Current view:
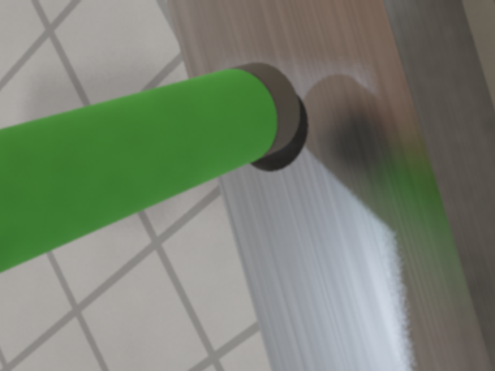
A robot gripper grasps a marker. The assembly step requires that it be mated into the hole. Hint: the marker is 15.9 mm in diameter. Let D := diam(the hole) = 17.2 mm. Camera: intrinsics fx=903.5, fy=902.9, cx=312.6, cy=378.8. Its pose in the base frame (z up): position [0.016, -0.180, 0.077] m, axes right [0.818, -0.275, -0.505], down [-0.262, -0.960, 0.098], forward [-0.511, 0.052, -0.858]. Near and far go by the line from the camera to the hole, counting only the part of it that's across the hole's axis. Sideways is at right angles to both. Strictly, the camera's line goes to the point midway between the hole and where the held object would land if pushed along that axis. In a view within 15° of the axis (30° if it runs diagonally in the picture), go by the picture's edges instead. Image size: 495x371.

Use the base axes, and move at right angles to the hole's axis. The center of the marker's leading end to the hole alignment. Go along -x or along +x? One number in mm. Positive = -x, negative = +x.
+9

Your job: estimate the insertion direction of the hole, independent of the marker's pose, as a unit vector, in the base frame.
[0.00, 0.00, -1.00]

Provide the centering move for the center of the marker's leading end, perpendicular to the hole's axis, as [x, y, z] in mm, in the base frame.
[-8.7, 2.2, 0.0]

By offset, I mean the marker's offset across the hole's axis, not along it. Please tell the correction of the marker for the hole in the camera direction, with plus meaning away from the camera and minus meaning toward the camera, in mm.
+8 mm

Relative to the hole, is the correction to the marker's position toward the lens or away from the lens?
Away from the lens

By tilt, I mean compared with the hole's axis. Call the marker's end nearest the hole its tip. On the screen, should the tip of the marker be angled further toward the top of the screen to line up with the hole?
No

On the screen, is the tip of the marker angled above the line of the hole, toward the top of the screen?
Yes

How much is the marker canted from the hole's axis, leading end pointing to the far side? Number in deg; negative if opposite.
+8

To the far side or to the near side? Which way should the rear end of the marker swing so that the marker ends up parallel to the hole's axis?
far side

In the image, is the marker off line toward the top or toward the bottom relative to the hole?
Toward the top

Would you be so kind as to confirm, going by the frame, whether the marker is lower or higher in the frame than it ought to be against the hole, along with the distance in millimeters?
Higher, 3 mm
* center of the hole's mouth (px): [271, 128]
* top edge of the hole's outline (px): [282, 85]
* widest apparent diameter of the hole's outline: 88 px
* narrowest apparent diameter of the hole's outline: 71 px
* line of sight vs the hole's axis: 34 degrees
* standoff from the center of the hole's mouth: 17 mm
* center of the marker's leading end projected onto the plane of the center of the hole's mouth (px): [310, 121]
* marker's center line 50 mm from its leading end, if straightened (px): [56, 47]
